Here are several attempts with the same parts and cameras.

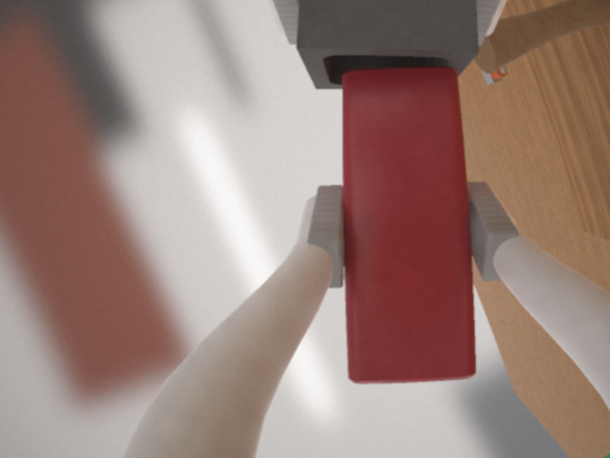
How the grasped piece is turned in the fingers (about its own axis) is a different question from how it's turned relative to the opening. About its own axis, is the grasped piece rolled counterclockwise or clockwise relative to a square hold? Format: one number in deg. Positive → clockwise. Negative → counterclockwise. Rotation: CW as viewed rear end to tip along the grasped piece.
-3.9

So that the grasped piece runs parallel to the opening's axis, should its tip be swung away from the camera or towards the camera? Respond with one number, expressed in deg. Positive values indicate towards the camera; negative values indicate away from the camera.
+11.6

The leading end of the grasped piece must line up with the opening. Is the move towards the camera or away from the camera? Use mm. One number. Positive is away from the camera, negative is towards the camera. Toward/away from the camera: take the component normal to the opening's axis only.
-3.5

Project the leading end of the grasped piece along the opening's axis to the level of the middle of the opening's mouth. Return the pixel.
(399, 76)

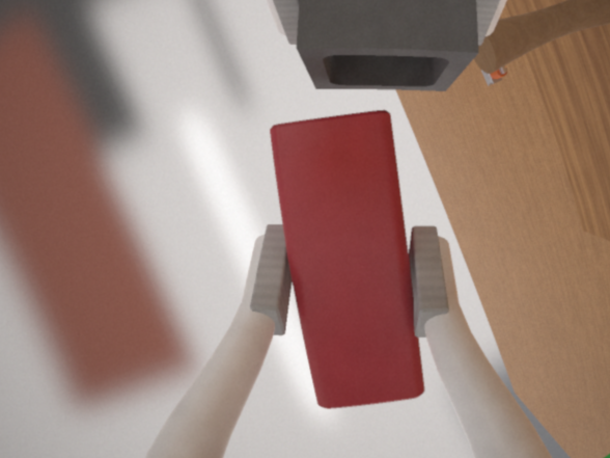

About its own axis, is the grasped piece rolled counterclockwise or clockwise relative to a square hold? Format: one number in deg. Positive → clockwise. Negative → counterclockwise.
+0.3

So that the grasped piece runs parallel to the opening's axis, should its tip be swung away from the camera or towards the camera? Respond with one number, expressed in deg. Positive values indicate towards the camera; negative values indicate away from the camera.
-4.0

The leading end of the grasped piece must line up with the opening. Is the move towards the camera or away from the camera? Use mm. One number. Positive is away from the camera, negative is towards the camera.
+0.3

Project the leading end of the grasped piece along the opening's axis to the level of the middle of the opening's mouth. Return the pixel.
(333, 71)

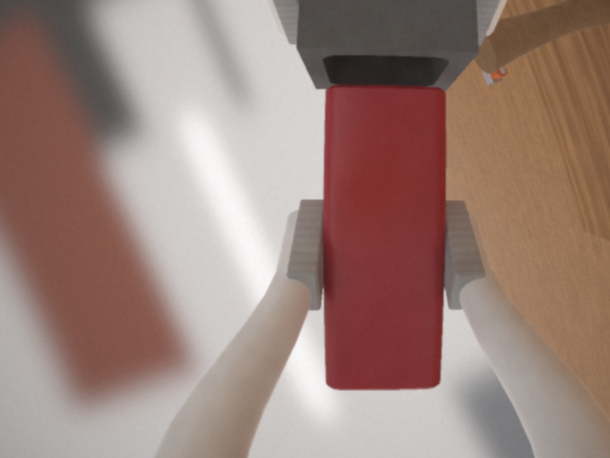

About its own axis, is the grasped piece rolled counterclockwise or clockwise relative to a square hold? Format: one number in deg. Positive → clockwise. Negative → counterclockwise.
0.0

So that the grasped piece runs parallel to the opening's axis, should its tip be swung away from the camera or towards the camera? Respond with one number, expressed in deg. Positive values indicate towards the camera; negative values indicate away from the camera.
0.0

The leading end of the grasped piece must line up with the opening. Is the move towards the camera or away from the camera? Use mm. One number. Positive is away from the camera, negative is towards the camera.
0.0

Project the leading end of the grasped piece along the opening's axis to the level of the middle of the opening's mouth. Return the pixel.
(384, 72)

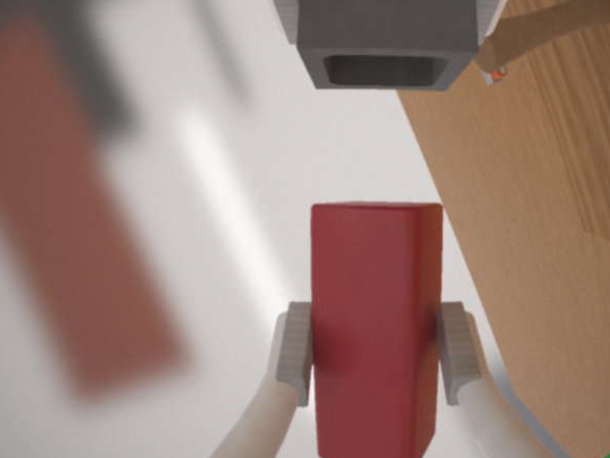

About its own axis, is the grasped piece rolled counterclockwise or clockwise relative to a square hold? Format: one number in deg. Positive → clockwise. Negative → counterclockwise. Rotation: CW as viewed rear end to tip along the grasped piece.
-23.3

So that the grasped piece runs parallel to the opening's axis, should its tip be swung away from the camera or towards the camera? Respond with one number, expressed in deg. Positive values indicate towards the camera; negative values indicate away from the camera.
0.0

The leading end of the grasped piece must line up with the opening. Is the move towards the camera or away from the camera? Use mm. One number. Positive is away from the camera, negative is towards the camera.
-2.1

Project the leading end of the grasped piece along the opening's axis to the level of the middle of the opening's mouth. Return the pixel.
(381, 75)

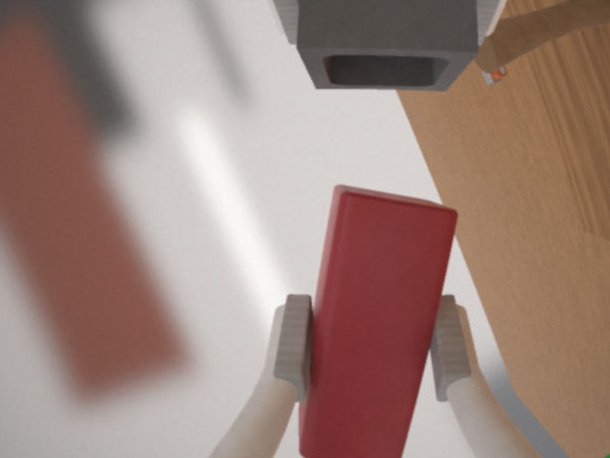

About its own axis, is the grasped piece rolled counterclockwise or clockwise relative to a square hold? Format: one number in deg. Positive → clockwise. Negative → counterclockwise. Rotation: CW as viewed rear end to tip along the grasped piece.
+7.9

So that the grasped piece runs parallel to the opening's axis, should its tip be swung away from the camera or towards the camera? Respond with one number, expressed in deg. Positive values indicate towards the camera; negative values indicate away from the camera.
-2.0

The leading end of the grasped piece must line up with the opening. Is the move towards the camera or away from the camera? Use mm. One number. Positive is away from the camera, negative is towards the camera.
-0.1

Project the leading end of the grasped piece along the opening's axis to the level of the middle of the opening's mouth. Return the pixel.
(393, 72)

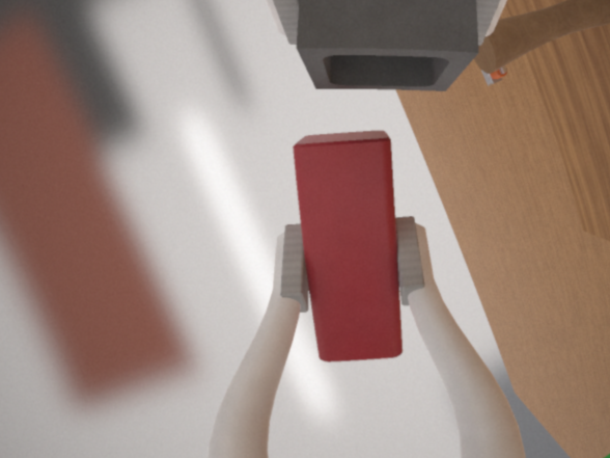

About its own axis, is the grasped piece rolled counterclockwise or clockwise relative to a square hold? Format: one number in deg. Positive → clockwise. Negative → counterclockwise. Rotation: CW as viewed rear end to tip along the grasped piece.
0.0

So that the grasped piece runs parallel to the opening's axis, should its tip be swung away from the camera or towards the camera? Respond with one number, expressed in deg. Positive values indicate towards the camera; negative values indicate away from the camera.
-12.4

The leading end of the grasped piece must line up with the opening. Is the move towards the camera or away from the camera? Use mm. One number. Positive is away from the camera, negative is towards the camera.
-20.3

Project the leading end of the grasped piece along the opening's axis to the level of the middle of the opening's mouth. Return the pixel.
(343, 91)

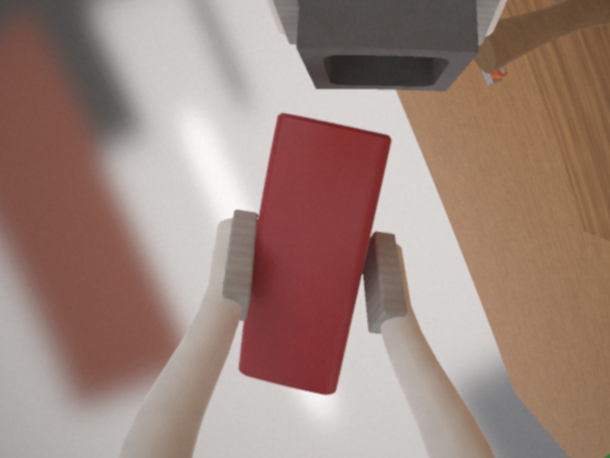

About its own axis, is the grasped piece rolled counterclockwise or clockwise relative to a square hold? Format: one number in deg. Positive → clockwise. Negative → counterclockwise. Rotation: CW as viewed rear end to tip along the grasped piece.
-16.6

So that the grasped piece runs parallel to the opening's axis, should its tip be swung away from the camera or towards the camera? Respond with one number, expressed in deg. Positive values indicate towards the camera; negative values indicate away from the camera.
-8.0

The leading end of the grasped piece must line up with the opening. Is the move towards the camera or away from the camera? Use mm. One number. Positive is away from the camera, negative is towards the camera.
-3.2

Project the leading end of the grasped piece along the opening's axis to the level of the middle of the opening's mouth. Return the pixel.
(340, 75)

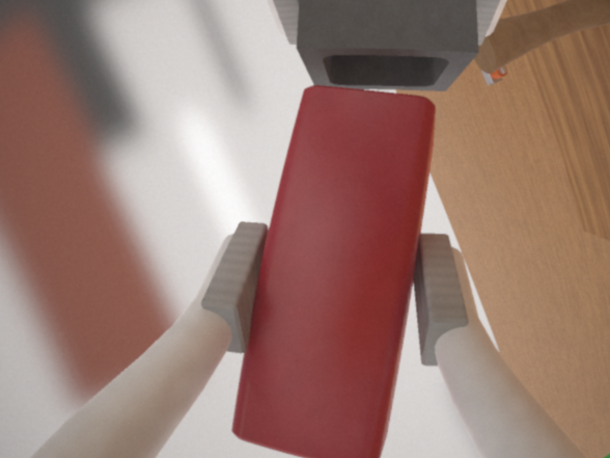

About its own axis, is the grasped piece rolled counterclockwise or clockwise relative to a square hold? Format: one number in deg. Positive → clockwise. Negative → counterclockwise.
-8.0

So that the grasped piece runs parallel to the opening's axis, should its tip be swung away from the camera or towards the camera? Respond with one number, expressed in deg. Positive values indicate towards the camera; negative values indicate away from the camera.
+16.2

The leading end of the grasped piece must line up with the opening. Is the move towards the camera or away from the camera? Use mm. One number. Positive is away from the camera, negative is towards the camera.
+9.2

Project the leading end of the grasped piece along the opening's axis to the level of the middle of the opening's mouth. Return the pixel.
(374, 60)
